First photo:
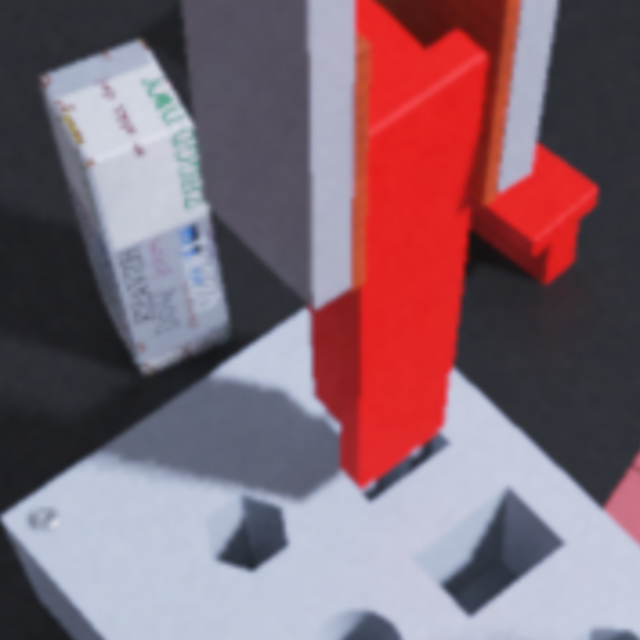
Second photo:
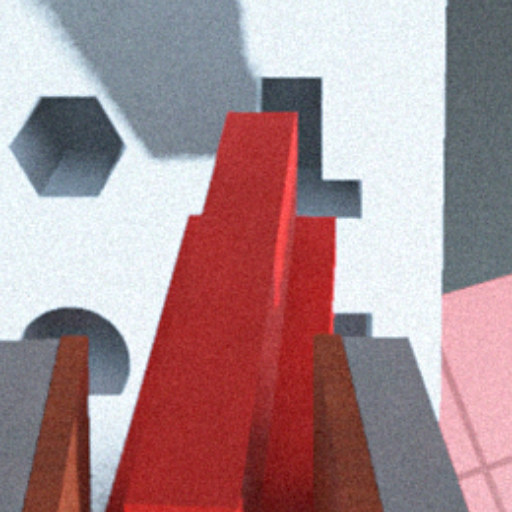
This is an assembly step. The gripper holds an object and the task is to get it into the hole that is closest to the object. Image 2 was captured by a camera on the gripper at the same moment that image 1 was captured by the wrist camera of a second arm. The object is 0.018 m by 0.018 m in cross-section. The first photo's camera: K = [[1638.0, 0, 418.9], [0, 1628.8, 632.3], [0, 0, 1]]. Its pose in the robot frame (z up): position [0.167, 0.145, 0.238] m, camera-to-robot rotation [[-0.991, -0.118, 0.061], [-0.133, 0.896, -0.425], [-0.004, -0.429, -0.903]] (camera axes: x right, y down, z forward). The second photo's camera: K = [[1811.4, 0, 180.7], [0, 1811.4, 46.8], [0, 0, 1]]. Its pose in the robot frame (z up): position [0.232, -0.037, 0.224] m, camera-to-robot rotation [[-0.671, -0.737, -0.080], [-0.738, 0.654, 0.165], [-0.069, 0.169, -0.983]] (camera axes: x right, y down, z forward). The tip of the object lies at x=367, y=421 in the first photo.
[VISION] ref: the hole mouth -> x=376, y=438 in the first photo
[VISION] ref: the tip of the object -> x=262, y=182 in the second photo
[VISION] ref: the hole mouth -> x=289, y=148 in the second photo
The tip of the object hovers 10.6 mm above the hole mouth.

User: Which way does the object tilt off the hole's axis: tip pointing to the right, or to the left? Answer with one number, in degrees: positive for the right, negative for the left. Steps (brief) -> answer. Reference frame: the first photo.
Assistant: Tip at x=367, y=421
50 mm back along its center line: x=369, y=252
If it were straight, that would be at x=355, y=220
The difference has a component of 12.6 px to the right
At about 7.43 px/mm, that's 12.6 / 7.43 = 1.7 mm
Its tail end leans asin(1.7 / 50) = 2° that way, so its tip points to the left
Answer: -2

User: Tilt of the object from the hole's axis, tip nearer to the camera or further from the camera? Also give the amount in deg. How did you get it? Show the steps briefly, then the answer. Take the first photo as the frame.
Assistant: Tip at x=367, y=421
50 mm back along its center line: x=369, y=252
If it were straight, that would be at x=355, y=220
The difference has a component of 31.2 px nearer to the camera
At about 5.9 px/mm, that's 31.2 / 5.9 = 5.3 mm
Its tail end leans asin(5.3 / 50) = 6° that way, so its tip points further from the camera
Answer: 6 degrees further

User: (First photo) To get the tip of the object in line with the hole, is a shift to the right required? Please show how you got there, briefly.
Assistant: Tip at x=367, y=421, hole at x=376, y=438
Gap along the axis ≈ 10.6 mm
Pushed straight in, it lands at x=369, y=455
Its miss has a component of 8.6 px to the left
Scale that way ≈ 5.92 px/mm
Offset = 8.6 / 5.92 = 1.5 mm
Answer: Yes

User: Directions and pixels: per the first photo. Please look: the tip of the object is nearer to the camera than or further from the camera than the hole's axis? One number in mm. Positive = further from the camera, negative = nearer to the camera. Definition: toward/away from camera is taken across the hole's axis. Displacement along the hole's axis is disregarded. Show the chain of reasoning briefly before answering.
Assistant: The first photo: tip at x=367, y=421, hole at x=376, y=438
The second photo: tip at x=262, y=182, hole at x=289, y=148
Let g be the gap along the axis, d the offset away from the first photo's camera, and s the offset to the right in the first photo
s ≈ -1.4 mm
In the first photo it looks 2.9 mm out along the axis: 0.53 g + 0.85 d = 2.9
In the second photo it looks 4.2 mm out along the axis: 0.22 g - 0.8 d + 0.55 s = 4.2
Solving: g = 10.7 mm, d = -3.3 mm
Answer: -3.3
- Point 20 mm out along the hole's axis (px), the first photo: x=373, y=371
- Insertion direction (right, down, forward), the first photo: [0.00, 0.43, 0.90]
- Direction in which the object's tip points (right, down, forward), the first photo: [-0.04, 0.33, 0.94]
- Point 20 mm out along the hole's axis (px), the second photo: x=287, y=187
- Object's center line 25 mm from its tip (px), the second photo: x=247, y=262
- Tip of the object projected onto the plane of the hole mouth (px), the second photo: x=264, y=161

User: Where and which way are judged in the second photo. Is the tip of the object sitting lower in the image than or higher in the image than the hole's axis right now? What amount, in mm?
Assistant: 1.8 mm lower

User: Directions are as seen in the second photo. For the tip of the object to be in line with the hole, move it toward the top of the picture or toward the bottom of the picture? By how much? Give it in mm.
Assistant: 1.8 mm up
